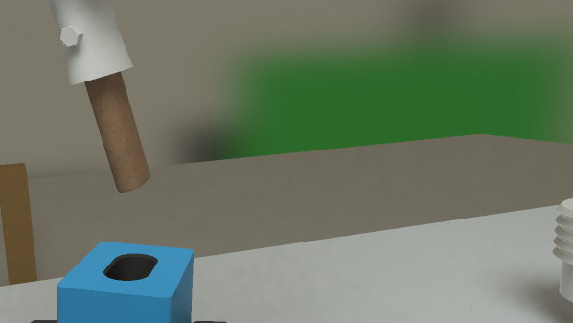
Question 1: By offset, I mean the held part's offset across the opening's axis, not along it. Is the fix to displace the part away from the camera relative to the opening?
No
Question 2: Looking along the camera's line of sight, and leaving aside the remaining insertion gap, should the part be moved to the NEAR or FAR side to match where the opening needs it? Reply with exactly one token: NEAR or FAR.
NEAR
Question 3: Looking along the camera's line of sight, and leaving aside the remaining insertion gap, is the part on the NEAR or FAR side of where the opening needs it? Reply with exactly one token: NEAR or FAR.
FAR
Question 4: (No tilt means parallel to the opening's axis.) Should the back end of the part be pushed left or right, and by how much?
Right, 17°
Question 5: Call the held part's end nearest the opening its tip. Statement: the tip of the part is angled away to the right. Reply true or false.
true
